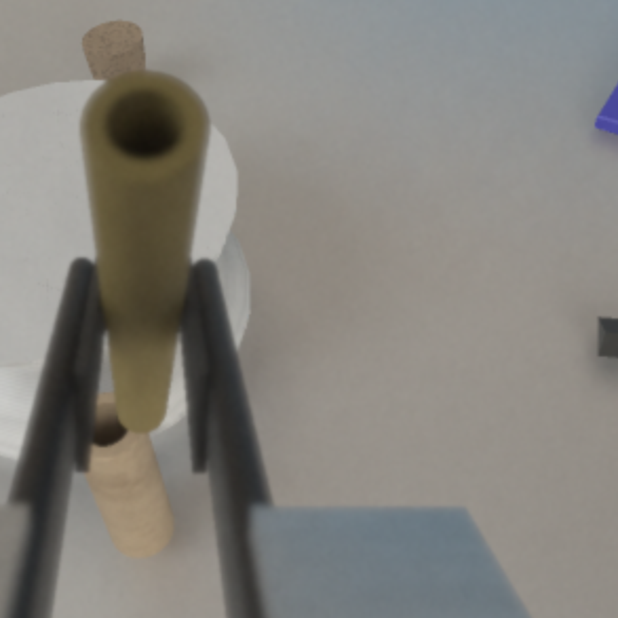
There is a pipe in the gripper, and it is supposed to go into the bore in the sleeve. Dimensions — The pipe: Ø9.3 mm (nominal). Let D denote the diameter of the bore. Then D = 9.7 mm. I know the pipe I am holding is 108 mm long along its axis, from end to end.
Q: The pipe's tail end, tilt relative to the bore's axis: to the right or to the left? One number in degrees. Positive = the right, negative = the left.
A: 2
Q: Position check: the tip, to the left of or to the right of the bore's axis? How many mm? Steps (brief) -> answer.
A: Tip at (141, 407), bore at (106, 424)
Gap along the axis ≈ 10.9 mm
Pushed straight in, it lands at (151, 438)
Its miss has a component of 38.3 px to the right
Scale that way ≈ 5.23 px/mm
Offset = 38.3 / 5.23 = 7.3 mm
Answer: 7.3 mm right
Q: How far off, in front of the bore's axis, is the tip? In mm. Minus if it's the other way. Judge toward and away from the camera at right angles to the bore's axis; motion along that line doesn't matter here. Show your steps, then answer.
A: Tip at (141, 407), bore at (106, 424)
Gap along the axis ≈ 10.9 mm
Pushed straight in, it lands at (151, 438)
Its miss has a component of 29.3 px toward the viewer
Scale that way ≈ 4.57 px/mm
Offset = 29.3 / 4.57 = 6.4 mm
Answer: 6.4
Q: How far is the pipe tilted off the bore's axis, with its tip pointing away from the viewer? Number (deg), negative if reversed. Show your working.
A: If it were straight, the pipe would be seen about 33° from end-on
It's seen about 10° from end-on
Its tail end leans 33 - 10 = 23° toward the viewer, so its tip points away from the viewer
Answer: 23
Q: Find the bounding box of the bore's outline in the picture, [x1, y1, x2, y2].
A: [81, 402, 130, 446]
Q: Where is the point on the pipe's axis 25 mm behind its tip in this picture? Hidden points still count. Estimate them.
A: (142, 377)
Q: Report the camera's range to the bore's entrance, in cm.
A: 17.8 cm
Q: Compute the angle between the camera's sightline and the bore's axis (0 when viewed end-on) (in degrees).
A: 33
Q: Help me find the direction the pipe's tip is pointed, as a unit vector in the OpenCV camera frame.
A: [-0.02, 0.46, 0.89]
